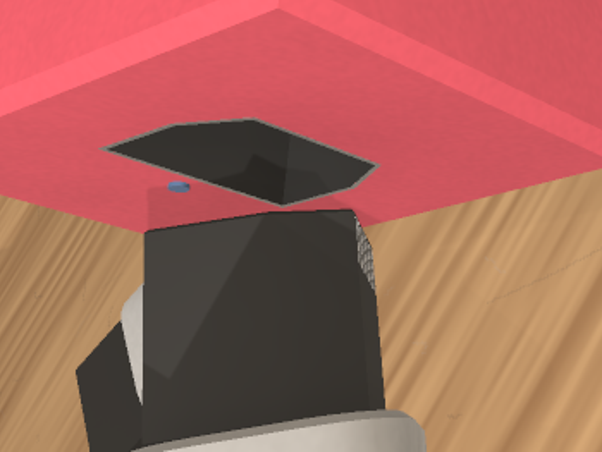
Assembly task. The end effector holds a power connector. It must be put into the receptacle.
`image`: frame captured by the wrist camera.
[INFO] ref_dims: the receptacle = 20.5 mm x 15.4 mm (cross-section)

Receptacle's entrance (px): (256, 161)
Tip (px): (270, 242)
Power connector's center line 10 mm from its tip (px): (276, 377)
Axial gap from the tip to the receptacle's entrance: 8 mm
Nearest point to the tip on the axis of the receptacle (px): (243, 261)
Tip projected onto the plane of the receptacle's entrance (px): (282, 139)
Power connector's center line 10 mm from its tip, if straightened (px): (254, 378)

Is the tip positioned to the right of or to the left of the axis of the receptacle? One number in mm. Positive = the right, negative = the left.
+2

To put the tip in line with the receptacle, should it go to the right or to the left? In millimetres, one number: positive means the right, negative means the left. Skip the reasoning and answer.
-2

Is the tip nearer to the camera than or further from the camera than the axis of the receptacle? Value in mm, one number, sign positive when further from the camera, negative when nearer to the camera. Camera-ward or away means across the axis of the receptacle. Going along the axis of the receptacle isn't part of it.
-6

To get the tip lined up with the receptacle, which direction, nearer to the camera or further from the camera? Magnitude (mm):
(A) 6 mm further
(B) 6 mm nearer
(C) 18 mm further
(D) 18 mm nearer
A

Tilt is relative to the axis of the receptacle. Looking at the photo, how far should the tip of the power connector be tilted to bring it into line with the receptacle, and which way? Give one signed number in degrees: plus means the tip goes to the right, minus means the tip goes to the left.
9°

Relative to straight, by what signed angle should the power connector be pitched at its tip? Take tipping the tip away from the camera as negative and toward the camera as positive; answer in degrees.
-2°

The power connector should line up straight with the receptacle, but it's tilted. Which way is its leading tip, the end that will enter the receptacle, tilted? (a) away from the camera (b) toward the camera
b

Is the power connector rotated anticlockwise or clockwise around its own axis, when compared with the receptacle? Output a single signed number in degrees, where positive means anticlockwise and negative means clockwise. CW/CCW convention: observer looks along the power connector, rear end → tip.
-38
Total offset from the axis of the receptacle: 7 mm
